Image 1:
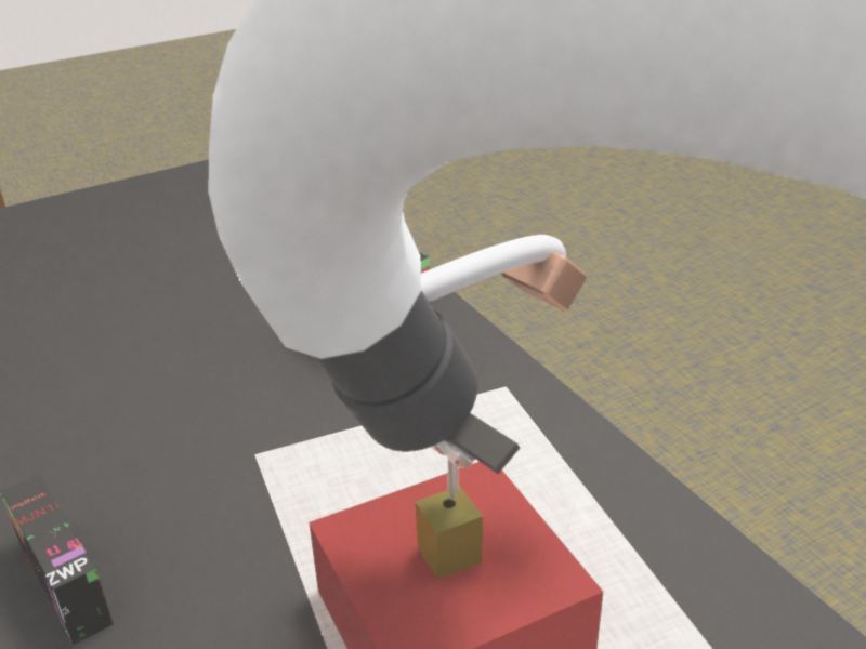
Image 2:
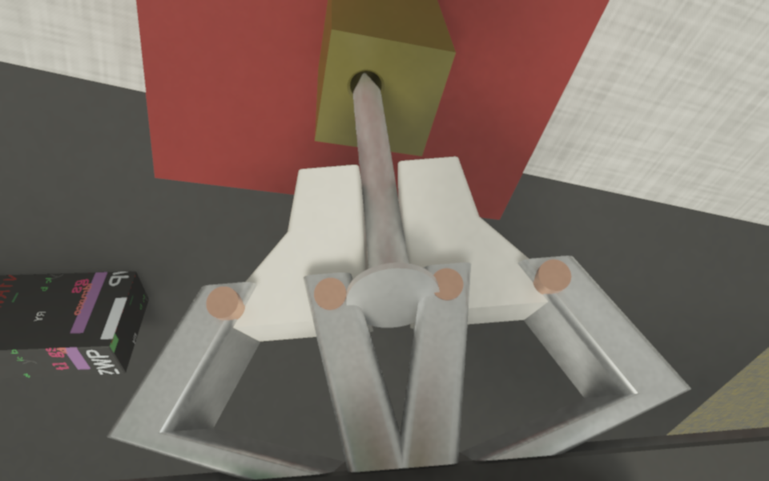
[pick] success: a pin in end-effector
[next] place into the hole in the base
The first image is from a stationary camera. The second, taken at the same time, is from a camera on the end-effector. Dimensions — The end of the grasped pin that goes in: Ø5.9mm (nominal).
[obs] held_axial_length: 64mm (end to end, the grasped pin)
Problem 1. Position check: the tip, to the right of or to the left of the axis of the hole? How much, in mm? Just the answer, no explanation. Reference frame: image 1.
2.2 mm right
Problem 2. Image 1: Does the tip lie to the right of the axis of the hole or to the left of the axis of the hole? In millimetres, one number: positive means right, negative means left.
2.2
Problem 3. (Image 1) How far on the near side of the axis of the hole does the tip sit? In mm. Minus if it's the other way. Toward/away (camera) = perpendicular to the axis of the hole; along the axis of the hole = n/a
-2.1
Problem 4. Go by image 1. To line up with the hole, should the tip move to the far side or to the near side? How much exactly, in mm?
2.1 mm to the near side
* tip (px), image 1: (452, 500)
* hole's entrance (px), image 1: (449, 502)
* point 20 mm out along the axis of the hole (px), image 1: (448, 476)
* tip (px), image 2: (364, 75)
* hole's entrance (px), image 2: (366, 86)
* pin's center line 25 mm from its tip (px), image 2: (372, 138)
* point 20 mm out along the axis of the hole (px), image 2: (370, 136)
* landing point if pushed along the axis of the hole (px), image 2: (364, 74)
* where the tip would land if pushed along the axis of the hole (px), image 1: (452, 500)
